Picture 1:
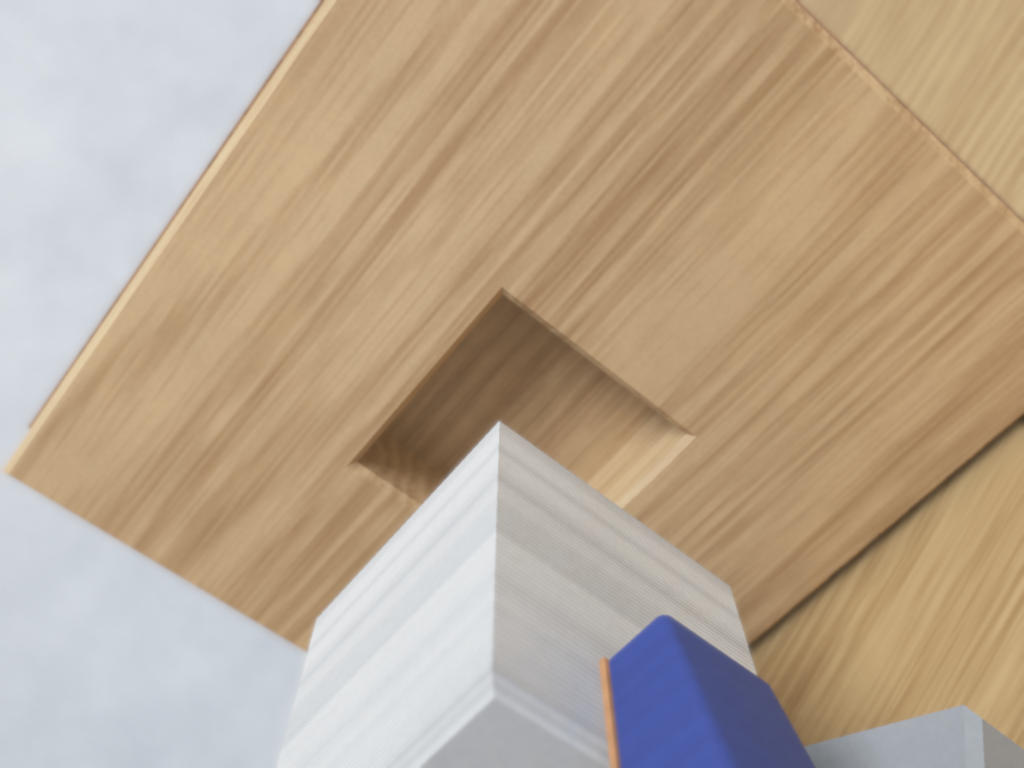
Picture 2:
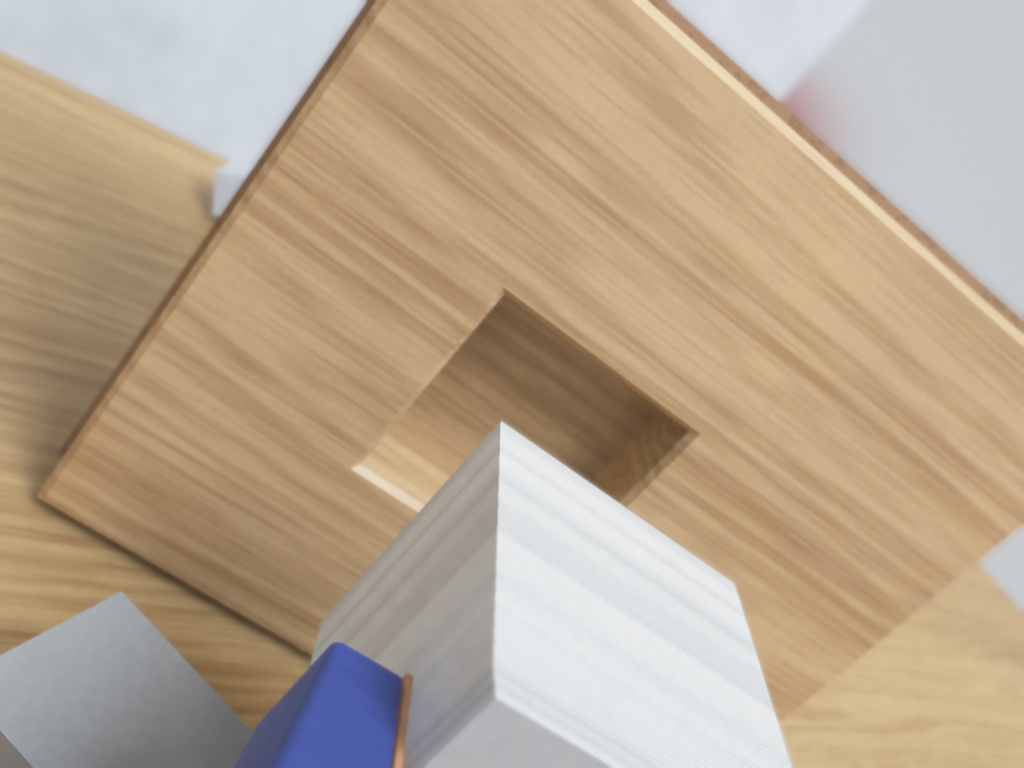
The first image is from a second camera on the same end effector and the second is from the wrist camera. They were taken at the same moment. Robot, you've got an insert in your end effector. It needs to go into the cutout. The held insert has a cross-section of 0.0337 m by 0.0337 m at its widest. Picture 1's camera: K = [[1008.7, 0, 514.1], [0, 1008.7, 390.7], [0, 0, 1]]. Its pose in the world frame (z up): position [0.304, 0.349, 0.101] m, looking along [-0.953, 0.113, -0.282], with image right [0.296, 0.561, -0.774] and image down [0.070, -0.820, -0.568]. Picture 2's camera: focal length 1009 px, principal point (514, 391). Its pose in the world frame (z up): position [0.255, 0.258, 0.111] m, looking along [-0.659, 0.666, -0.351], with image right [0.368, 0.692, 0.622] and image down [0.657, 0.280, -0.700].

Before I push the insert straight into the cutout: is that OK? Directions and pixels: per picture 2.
Yes. It's lined up and straight, so push it straight in.
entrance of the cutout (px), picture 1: (520, 451)
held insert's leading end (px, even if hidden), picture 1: (521, 596)
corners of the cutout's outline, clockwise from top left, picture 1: (502, 296), (686, 437), (535, 585), (356, 465)
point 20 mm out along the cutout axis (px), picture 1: (520, 530)
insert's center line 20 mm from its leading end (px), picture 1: (522, 724)
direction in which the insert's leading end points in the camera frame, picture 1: [0.00, -0.45, 0.89]
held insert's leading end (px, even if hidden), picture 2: (525, 595)
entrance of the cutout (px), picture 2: (523, 451)
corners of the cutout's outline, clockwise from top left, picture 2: (504, 296), (690, 434), (540, 584), (360, 467)
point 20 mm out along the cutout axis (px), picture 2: (525, 529)
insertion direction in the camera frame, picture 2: [0.00, -0.45, 0.89]
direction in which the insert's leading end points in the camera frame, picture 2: [0.00, -0.45, 0.89]
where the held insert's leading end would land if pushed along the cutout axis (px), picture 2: (523, 451)
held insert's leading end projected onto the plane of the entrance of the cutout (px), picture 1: (520, 451)
